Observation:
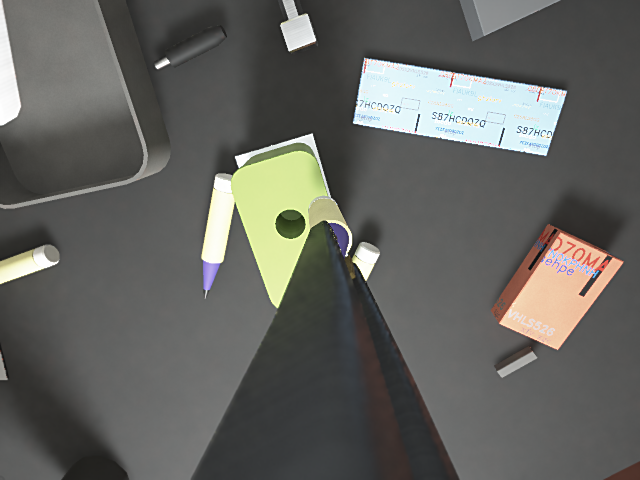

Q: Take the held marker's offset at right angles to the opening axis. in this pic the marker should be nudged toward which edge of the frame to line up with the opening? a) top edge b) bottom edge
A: b
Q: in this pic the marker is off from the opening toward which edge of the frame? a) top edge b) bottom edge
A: a
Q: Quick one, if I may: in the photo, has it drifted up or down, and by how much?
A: Up, 10 mm
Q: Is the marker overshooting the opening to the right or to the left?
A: right
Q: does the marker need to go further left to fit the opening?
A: yes
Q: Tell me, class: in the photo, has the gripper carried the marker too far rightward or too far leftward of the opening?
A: It has carried it too far rightward.
